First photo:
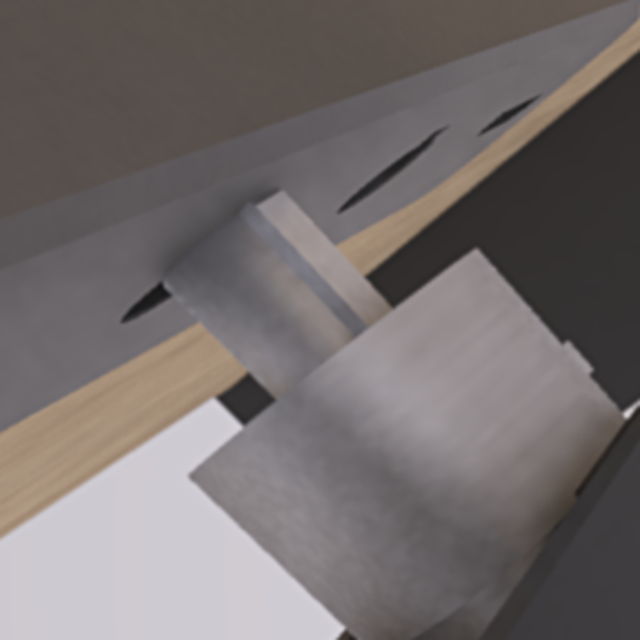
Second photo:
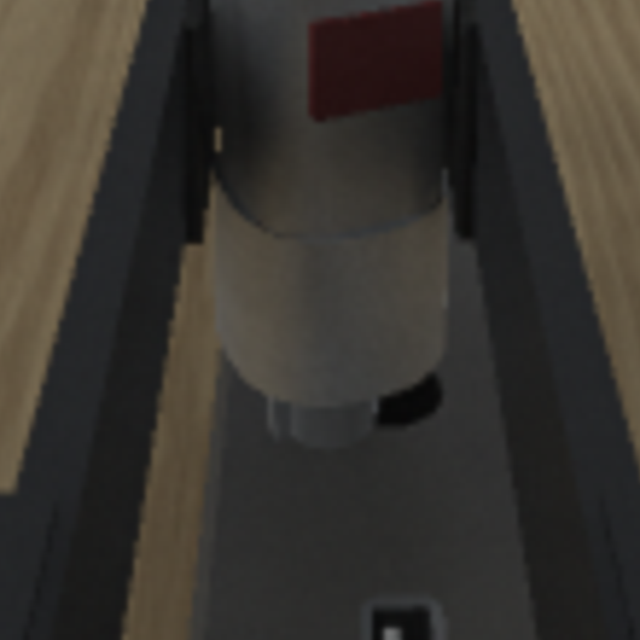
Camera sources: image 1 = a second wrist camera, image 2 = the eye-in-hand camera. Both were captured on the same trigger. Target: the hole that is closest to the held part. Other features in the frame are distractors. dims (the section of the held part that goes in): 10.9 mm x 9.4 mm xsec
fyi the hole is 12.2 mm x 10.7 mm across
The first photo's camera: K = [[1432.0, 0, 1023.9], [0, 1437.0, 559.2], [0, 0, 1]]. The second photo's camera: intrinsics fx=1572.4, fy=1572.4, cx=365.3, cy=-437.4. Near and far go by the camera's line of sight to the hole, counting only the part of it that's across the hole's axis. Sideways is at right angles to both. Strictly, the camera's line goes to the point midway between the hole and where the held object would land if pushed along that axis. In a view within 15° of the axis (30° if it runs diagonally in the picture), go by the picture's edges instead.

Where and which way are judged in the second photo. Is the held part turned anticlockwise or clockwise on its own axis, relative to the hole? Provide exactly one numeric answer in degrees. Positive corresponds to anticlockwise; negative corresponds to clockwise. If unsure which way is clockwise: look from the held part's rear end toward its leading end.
22
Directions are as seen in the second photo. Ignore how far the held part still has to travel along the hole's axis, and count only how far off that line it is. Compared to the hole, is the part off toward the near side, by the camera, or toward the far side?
Toward the near side, 4.4 mm.
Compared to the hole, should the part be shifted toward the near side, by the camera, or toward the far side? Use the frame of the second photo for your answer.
Toward the far side, 4.4 mm.
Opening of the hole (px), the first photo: [190, 271]
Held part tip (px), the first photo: [220, 236]
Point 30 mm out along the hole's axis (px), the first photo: [501, 590]
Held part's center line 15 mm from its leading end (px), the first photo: [391, 415]
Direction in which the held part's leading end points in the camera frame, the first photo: [-0.58, -0.73, -0.36]
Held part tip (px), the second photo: [329, 418]
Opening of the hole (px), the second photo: [389, 390]
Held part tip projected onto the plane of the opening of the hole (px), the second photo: [329, 419]
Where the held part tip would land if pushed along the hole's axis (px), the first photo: [218, 234]
